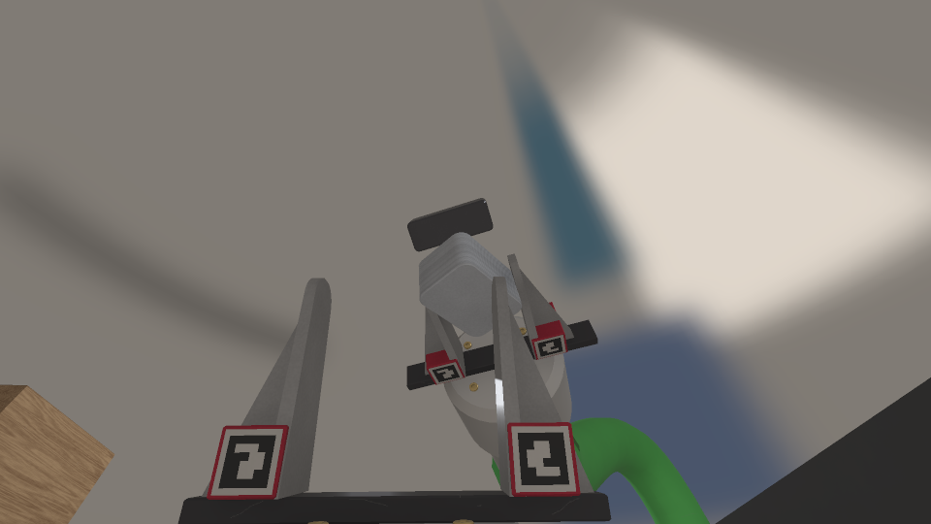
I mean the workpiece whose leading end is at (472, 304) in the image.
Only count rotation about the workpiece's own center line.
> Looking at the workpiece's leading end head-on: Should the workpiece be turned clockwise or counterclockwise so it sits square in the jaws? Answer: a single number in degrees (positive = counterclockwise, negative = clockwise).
-27
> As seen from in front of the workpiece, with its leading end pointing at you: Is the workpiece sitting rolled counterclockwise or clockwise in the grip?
Counterclockwise
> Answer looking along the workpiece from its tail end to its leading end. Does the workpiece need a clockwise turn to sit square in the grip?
No
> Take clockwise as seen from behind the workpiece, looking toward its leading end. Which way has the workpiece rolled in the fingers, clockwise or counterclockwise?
Clockwise
